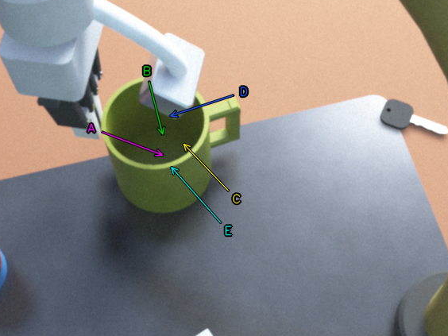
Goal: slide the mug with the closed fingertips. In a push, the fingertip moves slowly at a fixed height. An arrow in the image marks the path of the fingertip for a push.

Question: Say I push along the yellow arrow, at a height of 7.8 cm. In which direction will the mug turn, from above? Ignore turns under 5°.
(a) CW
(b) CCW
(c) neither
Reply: c
